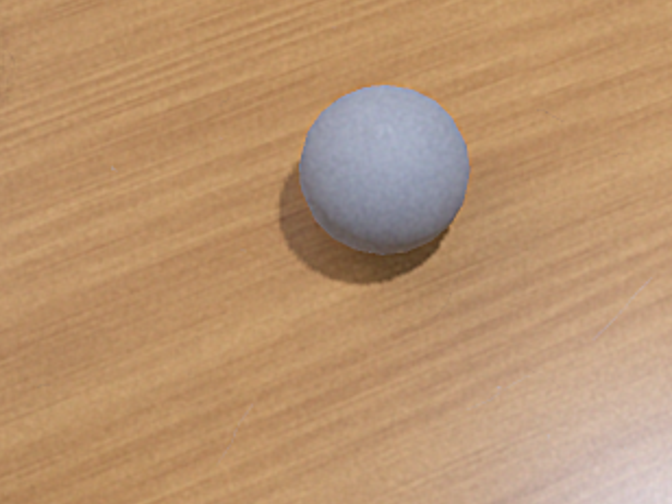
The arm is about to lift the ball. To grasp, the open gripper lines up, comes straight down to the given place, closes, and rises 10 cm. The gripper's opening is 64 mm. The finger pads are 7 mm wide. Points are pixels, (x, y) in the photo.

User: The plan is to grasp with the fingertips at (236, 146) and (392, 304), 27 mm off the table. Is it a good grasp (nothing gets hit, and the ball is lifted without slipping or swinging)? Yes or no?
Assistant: No
